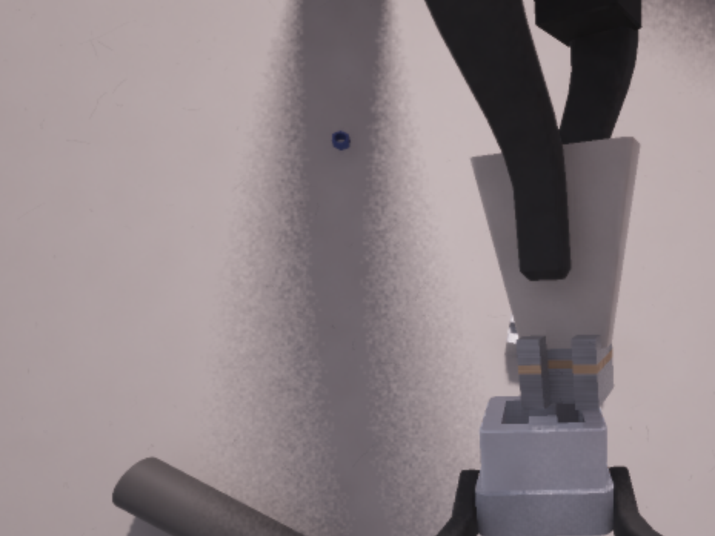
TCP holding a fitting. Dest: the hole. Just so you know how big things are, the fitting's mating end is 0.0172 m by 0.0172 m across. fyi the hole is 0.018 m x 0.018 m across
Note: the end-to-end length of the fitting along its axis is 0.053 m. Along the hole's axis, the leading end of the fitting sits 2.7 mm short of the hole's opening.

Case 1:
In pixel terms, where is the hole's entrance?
(542, 410)
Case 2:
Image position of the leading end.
(569, 399)
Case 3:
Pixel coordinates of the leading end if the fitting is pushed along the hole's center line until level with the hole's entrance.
(569, 410)
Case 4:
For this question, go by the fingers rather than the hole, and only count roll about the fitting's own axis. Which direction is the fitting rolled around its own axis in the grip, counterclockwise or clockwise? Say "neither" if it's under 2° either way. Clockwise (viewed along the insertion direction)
counterclockwise
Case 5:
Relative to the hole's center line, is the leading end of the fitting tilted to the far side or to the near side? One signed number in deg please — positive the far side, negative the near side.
-1
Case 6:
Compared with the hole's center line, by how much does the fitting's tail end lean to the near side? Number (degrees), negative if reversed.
-1
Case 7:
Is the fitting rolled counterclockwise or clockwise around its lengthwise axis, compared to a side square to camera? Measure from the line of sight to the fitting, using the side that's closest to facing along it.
clockwise
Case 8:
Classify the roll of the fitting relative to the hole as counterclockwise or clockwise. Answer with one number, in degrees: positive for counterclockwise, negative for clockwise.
-18
